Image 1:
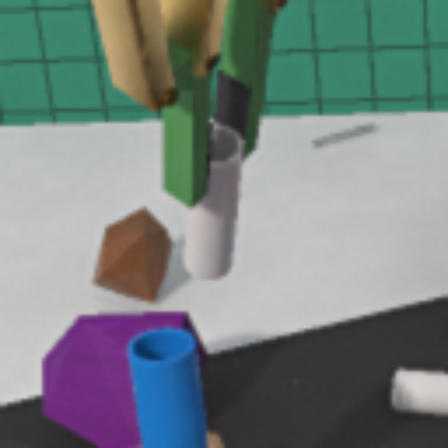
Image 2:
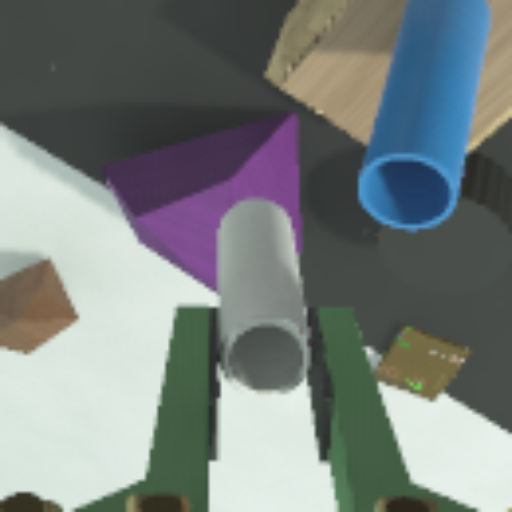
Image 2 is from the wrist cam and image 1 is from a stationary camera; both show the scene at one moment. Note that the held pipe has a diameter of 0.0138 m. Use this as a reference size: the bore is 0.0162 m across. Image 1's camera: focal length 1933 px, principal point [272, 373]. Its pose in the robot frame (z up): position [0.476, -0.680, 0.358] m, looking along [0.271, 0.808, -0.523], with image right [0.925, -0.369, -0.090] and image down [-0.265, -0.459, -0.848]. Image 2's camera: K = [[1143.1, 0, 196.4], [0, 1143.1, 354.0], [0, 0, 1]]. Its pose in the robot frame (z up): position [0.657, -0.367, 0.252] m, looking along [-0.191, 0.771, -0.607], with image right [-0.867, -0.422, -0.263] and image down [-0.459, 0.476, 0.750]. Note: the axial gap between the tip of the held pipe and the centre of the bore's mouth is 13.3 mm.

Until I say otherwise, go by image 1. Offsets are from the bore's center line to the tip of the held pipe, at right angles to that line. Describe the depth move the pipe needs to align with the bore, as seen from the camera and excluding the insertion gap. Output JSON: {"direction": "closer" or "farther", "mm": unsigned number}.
{"direction": "closer", "mm": 20.9}
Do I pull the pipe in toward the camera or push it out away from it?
Pull it in toward the camera, 20.9 mm.
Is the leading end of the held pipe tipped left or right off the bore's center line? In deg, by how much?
Left, 6 degrees
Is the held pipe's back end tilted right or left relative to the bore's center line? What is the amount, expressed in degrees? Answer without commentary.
Right, 6 degrees
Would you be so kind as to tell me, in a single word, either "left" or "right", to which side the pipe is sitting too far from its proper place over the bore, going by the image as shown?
right
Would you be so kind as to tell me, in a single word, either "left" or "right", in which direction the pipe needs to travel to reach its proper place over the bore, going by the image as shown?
left
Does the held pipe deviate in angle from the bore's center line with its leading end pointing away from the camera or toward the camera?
Away
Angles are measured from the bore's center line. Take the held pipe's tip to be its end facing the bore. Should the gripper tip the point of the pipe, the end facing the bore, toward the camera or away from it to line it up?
Toward the camera
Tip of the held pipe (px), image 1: [208, 260]
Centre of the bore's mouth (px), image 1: [161, 345]
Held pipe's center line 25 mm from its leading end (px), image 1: [212, 207]
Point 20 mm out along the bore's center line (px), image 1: [152, 282]
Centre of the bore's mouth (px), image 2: [407, 192]
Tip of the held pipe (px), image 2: [255, 233]
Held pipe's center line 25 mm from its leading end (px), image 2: [259, 286]
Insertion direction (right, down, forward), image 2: [0.26, -0.75, 0.61]
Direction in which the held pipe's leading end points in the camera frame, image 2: [0.02, -0.45, 0.89]
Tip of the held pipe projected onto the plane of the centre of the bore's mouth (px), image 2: [271, 187]
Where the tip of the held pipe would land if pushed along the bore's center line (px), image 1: [213, 301]
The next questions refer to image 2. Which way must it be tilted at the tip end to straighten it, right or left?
right
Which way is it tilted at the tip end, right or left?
left
